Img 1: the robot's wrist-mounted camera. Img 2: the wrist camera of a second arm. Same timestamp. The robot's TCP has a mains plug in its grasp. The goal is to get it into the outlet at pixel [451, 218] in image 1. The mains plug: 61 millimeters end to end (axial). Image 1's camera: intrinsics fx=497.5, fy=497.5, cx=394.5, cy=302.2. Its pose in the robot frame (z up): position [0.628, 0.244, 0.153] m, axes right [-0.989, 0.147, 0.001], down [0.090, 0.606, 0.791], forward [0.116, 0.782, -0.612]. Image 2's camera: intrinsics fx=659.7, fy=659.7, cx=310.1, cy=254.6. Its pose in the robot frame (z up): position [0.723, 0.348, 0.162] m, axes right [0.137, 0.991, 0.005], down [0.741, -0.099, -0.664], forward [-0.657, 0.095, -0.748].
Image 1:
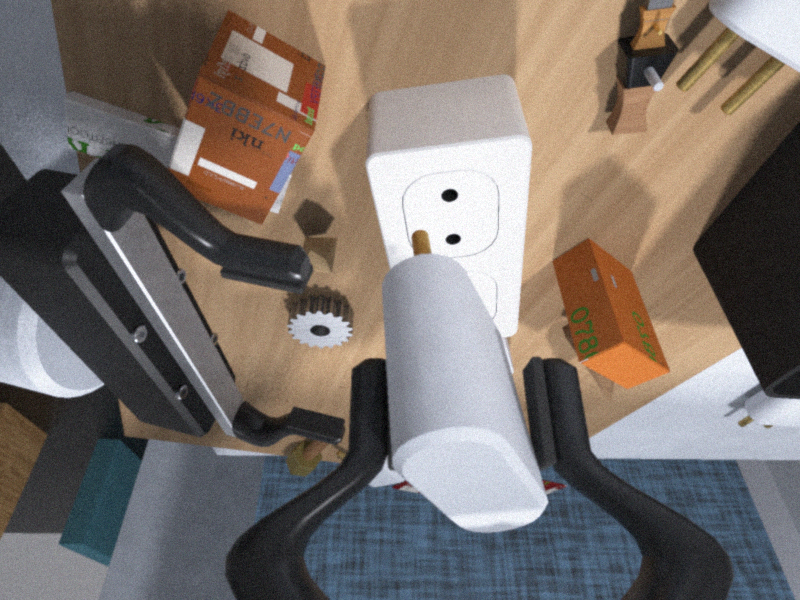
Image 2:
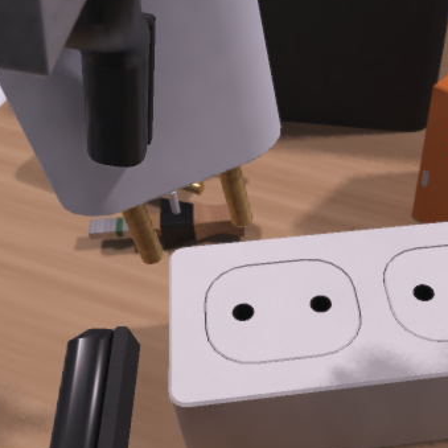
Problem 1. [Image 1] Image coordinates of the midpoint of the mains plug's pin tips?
[435, 261]
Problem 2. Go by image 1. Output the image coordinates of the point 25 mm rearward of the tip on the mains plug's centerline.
[448, 334]
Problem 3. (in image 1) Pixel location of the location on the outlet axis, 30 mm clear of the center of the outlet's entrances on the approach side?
[458, 290]
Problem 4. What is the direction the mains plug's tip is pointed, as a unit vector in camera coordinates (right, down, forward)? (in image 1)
[-0.06, -0.70, 0.71]
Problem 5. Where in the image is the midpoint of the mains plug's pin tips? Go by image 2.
[199, 239]
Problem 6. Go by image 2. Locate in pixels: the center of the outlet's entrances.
[282, 307]
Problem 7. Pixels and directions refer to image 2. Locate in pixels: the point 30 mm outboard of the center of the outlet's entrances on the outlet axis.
[278, 221]
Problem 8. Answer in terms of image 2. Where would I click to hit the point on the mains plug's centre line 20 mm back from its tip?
[171, 158]
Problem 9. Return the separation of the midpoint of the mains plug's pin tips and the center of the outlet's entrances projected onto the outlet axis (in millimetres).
33
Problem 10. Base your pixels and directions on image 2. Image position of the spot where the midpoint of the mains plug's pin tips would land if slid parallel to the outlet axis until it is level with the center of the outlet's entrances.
[215, 333]
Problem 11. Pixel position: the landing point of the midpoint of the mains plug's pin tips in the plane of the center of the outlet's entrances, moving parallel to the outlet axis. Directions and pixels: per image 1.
[429, 179]
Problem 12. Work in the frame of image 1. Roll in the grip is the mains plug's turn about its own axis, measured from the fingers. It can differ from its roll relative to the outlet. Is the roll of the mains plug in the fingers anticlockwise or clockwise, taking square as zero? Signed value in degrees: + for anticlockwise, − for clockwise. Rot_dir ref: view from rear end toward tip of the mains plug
27
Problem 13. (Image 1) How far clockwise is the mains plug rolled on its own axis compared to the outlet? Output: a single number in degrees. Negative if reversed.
-18
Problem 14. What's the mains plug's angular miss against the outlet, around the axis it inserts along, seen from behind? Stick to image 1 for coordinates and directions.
18 degrees counterclockwise
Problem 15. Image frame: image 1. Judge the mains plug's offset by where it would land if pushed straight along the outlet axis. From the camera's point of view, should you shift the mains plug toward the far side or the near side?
The far side
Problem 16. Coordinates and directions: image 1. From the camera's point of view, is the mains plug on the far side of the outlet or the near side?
The near side
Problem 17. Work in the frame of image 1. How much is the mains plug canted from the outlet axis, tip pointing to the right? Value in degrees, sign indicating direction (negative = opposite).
-4
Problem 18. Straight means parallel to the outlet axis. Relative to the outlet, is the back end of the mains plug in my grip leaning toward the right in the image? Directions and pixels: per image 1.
Yes
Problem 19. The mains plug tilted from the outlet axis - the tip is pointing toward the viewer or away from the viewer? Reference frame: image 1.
Away
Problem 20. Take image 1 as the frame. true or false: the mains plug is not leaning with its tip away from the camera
false
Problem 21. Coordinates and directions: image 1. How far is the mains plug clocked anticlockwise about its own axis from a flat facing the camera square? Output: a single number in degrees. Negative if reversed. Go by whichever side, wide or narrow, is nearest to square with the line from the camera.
16
